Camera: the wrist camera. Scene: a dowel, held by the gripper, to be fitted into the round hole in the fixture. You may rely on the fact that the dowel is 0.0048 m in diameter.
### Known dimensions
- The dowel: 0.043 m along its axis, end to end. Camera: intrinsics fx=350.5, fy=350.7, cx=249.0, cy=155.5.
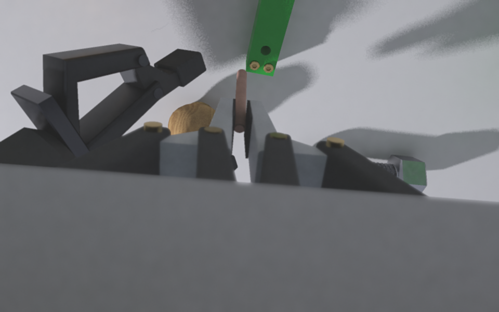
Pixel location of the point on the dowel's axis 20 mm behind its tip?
(240, 96)

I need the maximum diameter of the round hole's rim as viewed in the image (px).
10

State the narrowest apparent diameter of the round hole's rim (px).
9

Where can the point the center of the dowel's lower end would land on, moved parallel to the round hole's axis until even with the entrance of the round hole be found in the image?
(243, 37)

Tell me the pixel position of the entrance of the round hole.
(265, 50)

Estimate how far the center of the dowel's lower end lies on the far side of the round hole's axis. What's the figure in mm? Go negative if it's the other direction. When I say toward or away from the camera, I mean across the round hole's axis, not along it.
-8.1

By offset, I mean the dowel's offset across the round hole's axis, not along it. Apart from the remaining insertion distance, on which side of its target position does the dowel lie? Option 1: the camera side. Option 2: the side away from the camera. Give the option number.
1

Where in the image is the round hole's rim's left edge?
(260, 50)

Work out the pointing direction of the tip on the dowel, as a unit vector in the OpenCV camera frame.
[0.01, -0.68, 0.73]

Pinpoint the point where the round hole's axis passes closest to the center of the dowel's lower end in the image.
(267, 87)

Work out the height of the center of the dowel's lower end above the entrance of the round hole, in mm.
39.0

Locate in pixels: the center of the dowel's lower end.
(241, 72)

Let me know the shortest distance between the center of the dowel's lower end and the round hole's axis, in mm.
15.0
